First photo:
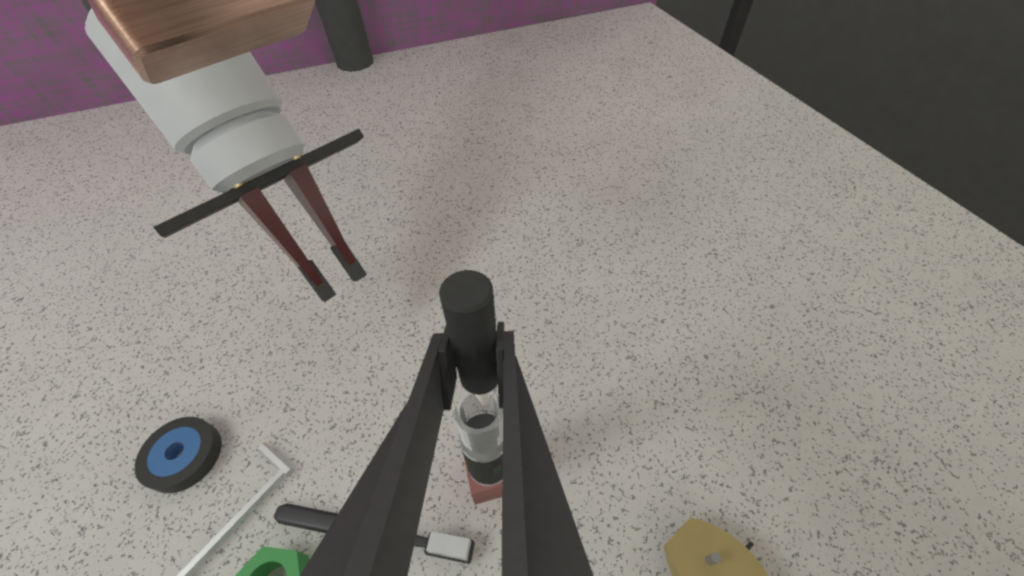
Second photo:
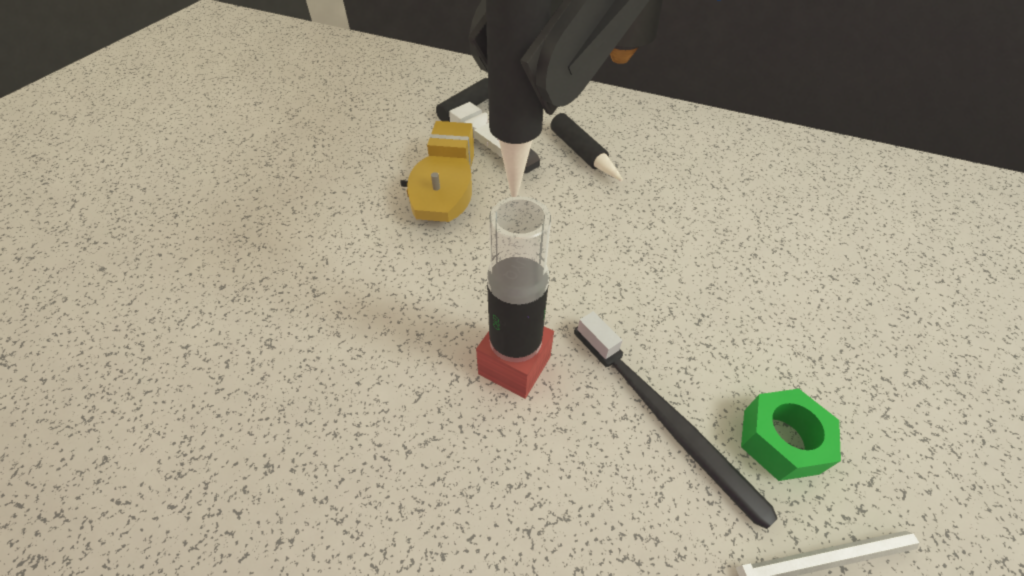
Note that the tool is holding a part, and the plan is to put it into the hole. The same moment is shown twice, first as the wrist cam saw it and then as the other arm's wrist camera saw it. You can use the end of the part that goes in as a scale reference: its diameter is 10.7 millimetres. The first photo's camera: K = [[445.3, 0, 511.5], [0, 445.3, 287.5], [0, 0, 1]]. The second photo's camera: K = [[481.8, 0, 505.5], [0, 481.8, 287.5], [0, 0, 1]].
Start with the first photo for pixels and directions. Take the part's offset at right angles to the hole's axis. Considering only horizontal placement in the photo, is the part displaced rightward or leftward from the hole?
It's displaced rightward.

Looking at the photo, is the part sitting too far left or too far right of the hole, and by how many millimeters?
Too far right, 3 mm

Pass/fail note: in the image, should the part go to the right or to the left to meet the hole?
To the left

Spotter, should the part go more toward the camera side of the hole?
No

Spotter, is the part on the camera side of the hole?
Yes
